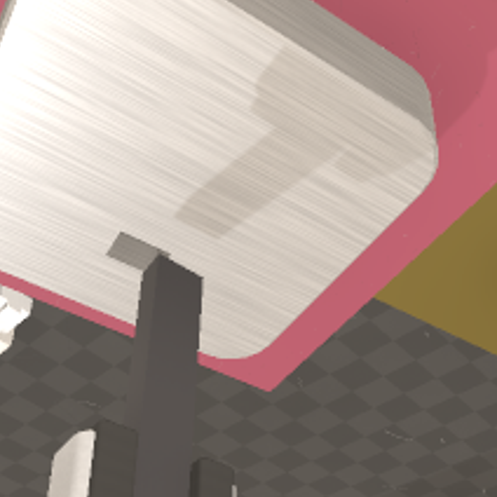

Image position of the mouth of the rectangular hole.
(138, 254)

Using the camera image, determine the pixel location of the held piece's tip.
(172, 275)

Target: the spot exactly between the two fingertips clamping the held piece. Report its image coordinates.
(147, 462)

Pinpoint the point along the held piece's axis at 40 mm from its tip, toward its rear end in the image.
(155, 454)

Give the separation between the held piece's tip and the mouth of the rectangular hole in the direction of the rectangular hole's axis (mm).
9.9 mm

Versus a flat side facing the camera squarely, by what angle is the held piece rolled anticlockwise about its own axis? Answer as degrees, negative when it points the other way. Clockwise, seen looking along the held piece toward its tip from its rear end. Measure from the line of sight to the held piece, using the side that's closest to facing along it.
-28

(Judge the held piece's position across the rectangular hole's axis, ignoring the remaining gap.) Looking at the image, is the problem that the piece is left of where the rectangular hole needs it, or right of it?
It's right of it.

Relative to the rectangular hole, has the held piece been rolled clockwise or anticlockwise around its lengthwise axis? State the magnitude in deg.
clockwise, 4 deg

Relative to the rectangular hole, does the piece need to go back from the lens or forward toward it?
Back from the lens, 5.6 mm.

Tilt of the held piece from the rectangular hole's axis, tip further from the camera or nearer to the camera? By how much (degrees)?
further, 3 deg

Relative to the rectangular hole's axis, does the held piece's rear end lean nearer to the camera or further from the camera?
nearer
